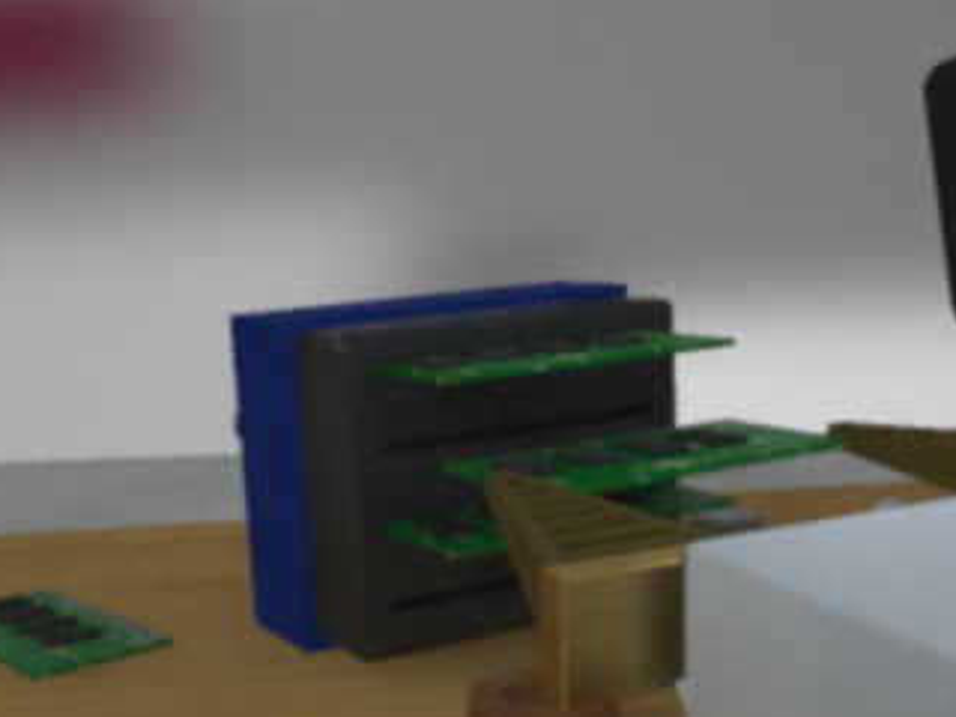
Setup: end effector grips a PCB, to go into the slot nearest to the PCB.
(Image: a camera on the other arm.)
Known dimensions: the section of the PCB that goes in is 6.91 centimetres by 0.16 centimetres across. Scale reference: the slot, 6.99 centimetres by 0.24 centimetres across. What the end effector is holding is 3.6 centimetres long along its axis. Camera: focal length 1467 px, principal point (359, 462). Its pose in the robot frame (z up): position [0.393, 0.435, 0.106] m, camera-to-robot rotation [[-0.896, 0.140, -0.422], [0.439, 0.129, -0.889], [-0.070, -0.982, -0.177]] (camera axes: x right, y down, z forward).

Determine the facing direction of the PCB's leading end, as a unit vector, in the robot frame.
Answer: [0.00, -1.00, 0.01]
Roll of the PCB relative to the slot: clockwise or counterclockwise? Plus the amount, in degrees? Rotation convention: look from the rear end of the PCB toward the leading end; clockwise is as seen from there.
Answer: 0°
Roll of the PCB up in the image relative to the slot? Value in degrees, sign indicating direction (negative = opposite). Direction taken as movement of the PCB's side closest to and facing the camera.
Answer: 0
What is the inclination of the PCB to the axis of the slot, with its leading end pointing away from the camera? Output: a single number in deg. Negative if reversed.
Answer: 0
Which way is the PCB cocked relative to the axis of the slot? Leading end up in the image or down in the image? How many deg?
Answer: up, 1°
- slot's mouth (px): (523, 428)
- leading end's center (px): (592, 443)
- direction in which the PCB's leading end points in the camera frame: [-0.44, -0.14, 0.89]
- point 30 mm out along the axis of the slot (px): (603, 445)
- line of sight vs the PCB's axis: 36°
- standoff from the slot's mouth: 26.8 mm
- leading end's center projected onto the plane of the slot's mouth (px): (522, 429)
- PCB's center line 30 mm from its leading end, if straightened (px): (686, 462)
